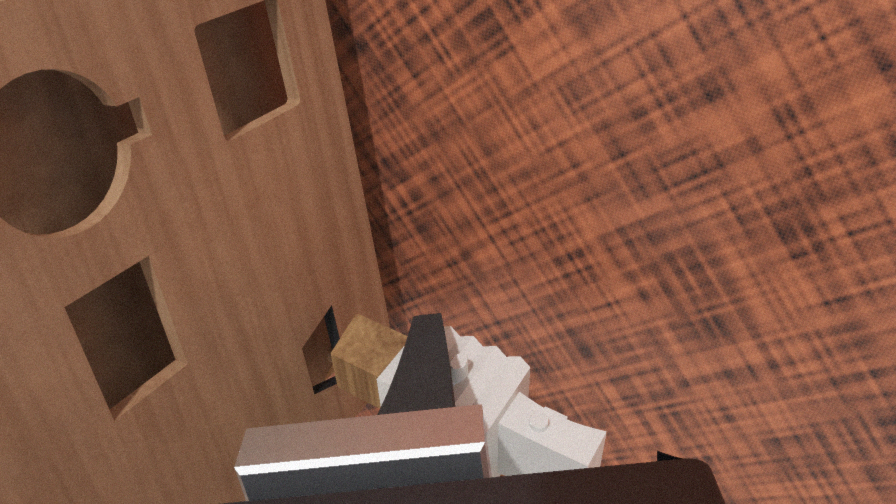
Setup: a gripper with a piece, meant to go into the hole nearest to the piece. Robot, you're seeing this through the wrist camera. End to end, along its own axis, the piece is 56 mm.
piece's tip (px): [347, 355]
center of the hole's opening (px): [324, 356]
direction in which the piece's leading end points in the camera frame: [-0.85, -0.34, 0.41]
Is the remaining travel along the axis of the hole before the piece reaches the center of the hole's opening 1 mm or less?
no
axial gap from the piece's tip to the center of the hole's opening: 6.6 mm
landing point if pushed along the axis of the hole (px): [323, 348]
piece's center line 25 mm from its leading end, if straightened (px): [447, 384]
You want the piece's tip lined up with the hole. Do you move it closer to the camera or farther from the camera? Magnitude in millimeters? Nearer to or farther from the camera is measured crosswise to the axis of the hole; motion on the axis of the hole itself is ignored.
1.5 mm farther
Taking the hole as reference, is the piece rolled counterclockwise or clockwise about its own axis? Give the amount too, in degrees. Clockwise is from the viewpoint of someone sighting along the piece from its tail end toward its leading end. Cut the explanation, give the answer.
9 degrees counterclockwise
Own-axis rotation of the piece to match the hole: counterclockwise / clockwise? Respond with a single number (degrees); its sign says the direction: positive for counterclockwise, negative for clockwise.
-9
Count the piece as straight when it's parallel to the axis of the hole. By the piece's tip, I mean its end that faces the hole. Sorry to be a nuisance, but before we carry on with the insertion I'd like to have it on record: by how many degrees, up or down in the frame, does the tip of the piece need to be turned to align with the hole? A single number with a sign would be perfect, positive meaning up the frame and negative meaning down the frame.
-8°
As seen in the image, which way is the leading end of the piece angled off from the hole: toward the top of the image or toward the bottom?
top
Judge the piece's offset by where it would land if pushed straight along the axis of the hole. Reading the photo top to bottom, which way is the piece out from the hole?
Toward the top
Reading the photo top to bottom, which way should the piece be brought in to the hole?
Toward the bottom
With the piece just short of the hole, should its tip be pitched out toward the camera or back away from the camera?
Back away from the camera
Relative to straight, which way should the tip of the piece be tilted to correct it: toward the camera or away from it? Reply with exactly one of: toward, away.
away
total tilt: 12 degrees
